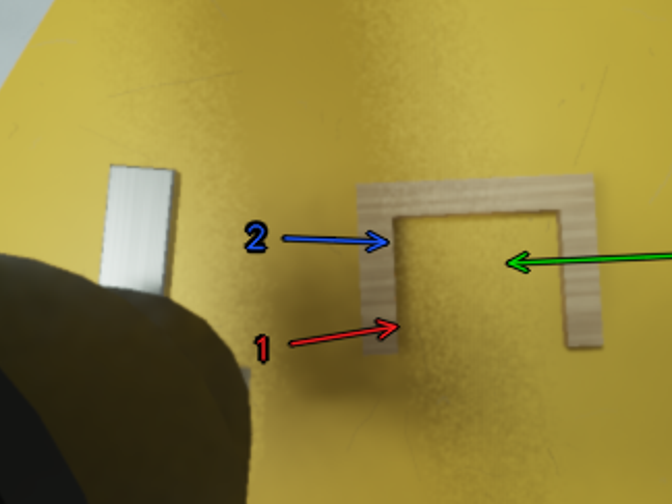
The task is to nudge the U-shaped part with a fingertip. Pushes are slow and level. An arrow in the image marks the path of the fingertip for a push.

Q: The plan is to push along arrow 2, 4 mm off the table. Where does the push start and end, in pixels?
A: From (284, 238) to (385, 242)

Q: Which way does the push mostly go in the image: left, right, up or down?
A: right

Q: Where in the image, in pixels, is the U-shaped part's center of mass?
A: (476, 242)

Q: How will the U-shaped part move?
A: It slides along with almost no turn.
